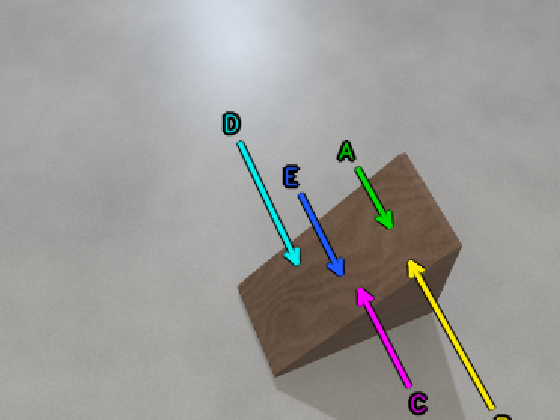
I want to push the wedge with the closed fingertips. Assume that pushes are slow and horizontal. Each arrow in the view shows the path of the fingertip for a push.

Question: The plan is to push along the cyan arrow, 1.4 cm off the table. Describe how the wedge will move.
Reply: It slides, and turns counterclockwise by about 20° (seen from above).

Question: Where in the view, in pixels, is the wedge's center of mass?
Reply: (360, 271)

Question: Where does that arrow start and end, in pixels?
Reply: From (240, 143) to (296, 262)
